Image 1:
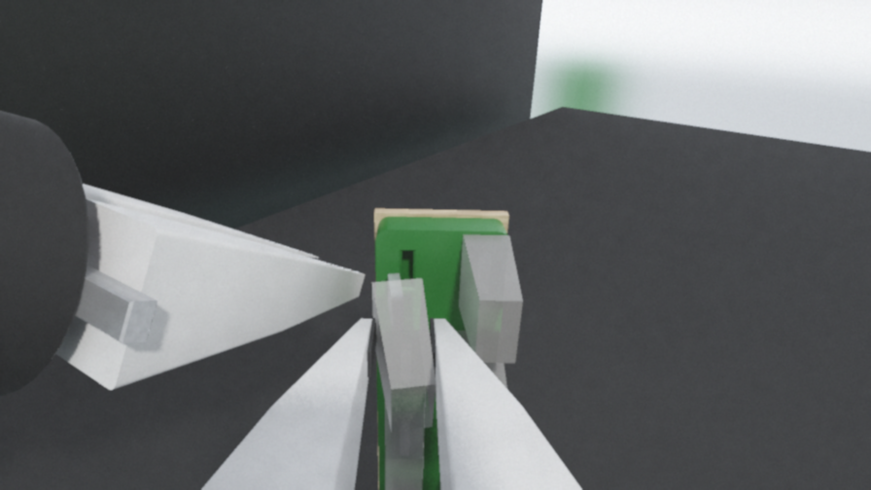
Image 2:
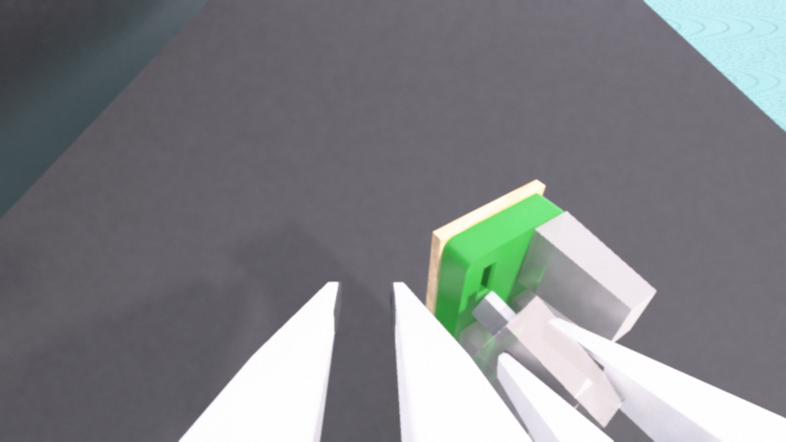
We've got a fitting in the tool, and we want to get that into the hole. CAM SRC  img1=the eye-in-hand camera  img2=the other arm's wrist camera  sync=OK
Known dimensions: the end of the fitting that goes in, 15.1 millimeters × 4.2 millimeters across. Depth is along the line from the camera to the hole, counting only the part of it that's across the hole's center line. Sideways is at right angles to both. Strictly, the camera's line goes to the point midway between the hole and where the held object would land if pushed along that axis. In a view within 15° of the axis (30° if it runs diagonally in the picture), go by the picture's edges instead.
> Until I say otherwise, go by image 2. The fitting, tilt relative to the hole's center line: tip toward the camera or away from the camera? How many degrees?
toward, 18°
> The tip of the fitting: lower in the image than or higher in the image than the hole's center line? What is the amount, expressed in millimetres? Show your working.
Tip at (481,302), hole at (486,279)
Gap along the axis ≈ 3.8 mm
Pushed straight in, it lands at (474,295)
Its miss has a component of 19.5 px down in the image
Scale that way ≈ 2.74 px/mm
Offset = 19.5 / 2.74 = 7.1 mm
So: lower, 7.1 mm
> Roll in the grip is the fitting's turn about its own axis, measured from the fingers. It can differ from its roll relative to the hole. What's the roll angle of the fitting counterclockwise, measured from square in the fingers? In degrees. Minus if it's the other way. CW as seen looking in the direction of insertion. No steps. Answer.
-1
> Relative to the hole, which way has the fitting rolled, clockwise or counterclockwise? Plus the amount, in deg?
0°
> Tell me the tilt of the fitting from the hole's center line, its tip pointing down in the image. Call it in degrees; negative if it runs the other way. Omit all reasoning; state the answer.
-1
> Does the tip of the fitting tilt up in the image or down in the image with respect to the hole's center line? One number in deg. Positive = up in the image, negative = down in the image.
1
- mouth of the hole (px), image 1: (407,270)
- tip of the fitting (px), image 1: (393,287)
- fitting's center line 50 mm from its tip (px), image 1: (412,404)
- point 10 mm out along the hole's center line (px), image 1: (407,283)
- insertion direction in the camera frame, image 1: [-0.03, -0.43, 0.90]
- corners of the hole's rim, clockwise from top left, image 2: (485,269), (494,263), (488,290), (479,295)
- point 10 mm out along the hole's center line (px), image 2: (506,298)
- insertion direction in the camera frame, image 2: [-0.56, -0.58, 0.59]
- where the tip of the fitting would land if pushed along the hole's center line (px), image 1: (393,282)
